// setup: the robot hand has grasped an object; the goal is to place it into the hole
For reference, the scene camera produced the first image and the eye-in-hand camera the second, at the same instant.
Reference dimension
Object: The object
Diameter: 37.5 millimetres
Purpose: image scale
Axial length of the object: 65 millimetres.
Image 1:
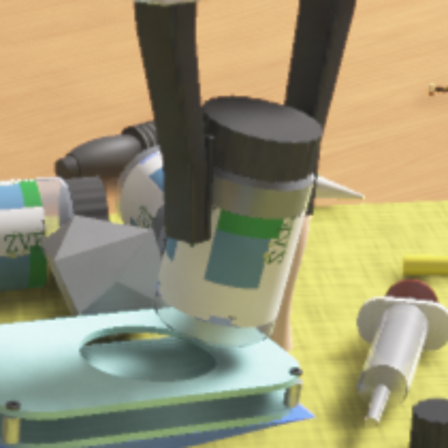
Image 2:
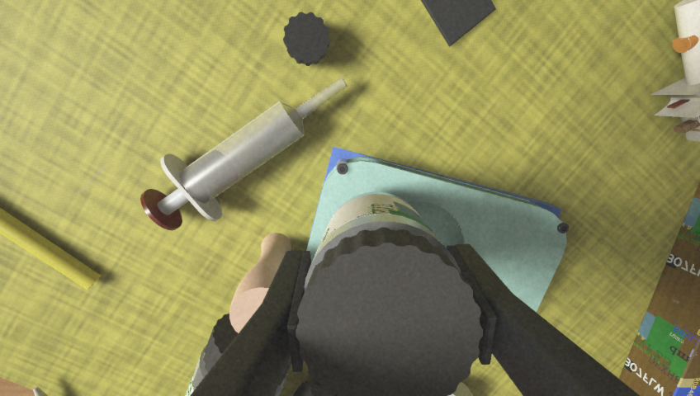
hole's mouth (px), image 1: x=148, y=352
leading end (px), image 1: x=211, y=321
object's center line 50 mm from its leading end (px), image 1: x=250, y=168
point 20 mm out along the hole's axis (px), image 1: x=154, y=291
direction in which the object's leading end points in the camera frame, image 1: [-0.18, 0.83, 0.52]
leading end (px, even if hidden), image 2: x=375, y=240
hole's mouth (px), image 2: x=413, y=250
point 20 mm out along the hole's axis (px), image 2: x=423, y=273
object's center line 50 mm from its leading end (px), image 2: x=383, y=298
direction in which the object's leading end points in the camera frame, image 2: [0.04, -0.15, 0.99]
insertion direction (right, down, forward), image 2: [-0.01, -0.26, 0.97]
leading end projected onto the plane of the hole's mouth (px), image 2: x=373, y=230
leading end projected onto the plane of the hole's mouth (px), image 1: x=207, y=352
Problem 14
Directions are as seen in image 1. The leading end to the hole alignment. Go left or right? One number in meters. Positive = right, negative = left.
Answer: -0.0180
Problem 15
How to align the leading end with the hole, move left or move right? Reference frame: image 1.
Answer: left
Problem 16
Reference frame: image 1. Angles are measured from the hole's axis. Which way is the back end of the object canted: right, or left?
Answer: It's canted right.
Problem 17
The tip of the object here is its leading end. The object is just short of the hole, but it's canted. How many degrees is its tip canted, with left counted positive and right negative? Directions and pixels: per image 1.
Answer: +7°
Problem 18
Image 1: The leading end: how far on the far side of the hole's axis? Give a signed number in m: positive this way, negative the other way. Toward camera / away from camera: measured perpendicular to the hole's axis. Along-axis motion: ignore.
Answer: 0.0055
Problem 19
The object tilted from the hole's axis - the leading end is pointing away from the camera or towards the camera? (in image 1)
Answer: away
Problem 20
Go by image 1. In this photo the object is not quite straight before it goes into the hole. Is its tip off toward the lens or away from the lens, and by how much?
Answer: Away from the lens, 3°
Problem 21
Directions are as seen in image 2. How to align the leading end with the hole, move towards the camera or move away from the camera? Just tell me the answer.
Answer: away
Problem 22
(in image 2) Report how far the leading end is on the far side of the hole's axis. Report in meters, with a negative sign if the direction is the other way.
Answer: -0.0141
